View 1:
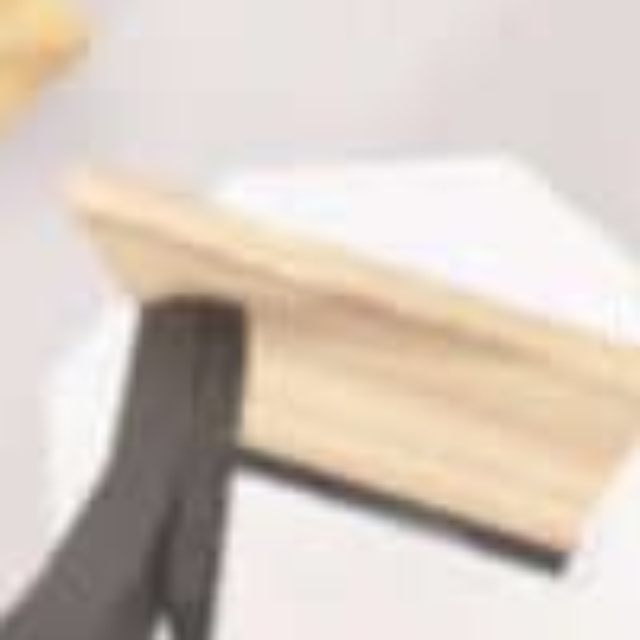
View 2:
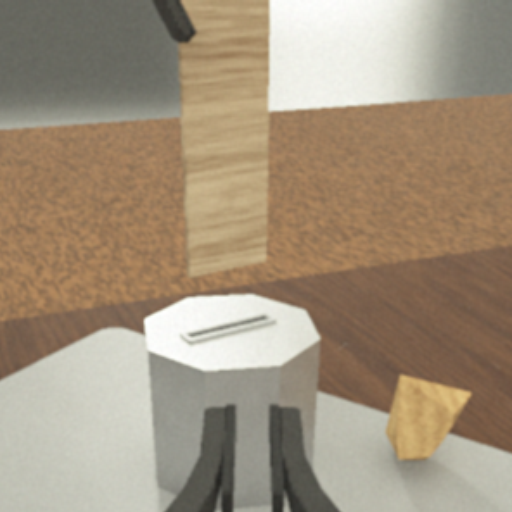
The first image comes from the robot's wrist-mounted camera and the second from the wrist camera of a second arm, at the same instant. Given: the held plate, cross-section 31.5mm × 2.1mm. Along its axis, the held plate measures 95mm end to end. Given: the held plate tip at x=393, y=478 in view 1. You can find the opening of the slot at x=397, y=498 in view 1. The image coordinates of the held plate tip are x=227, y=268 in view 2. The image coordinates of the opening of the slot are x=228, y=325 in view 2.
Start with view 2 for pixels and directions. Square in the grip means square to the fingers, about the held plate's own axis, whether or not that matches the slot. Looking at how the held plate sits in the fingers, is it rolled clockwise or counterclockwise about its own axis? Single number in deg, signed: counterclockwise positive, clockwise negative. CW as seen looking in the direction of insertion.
-19

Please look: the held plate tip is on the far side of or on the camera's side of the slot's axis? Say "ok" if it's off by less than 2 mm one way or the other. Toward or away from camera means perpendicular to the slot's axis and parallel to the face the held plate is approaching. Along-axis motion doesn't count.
ok
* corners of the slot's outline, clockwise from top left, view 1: x=232, y=418, x=579, y=534, x=564, y=580, x=216, y=463
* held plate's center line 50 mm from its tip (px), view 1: x=384, y=399
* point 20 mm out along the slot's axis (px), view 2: x=228, y=274
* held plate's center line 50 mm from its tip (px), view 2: x=226, y=122
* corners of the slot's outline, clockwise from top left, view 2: x=185, y=332, x=264, y=313, x=270, y=317, x=191, y=337
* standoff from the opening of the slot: 22 mm
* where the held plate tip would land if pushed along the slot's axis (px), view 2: x=228, y=324
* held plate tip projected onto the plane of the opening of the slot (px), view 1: x=397, y=503
